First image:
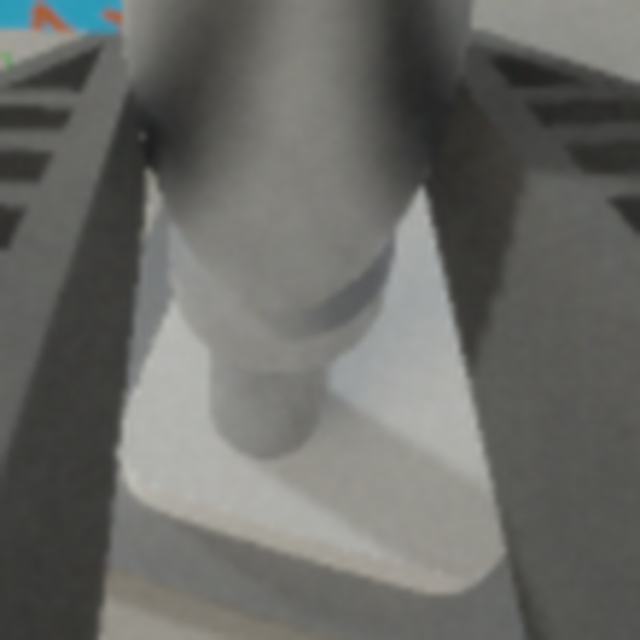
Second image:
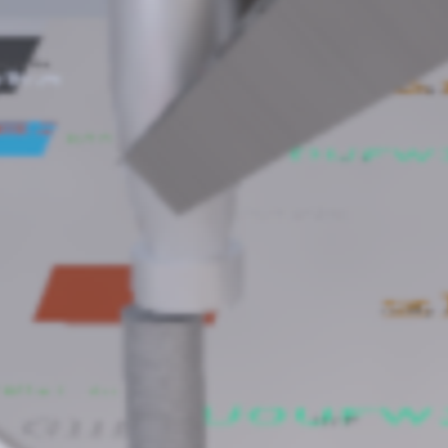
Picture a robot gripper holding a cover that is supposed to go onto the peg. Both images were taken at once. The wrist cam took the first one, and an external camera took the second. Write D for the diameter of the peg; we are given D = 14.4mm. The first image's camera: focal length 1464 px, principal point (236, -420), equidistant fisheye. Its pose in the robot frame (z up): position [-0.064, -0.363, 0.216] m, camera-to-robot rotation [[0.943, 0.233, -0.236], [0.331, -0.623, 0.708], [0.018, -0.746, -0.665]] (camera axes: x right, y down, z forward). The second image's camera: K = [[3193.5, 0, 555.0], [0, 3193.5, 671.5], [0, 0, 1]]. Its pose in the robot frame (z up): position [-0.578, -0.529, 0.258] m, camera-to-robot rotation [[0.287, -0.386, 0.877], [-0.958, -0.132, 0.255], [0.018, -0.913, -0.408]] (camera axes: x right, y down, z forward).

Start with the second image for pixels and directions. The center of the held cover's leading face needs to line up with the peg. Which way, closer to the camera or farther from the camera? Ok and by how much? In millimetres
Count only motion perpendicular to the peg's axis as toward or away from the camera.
farther, 1 mm
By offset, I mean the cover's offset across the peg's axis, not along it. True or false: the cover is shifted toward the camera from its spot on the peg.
True
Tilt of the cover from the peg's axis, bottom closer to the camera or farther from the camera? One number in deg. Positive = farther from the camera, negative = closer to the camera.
0.9
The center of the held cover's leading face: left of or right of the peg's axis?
right
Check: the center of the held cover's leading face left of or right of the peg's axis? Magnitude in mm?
right, 5 mm
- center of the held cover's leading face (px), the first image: (280, 275)
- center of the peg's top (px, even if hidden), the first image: (287, 238)
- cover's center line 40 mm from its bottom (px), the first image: (293, 57)
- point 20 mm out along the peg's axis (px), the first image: (299, 149)
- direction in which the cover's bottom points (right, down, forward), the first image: [0.00, 0.76, 0.65]
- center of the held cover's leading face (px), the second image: (189, 297)
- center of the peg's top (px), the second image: (162, 311)
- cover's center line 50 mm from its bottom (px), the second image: (173, 17)
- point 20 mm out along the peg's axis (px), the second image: (158, 201)
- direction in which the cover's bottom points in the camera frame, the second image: [0.01, 0.91, 0.43]
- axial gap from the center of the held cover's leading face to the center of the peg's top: 3 mm
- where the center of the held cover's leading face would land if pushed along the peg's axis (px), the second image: (190, 312)
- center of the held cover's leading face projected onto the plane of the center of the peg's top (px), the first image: (278, 286)
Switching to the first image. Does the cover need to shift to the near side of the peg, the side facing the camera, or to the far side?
far
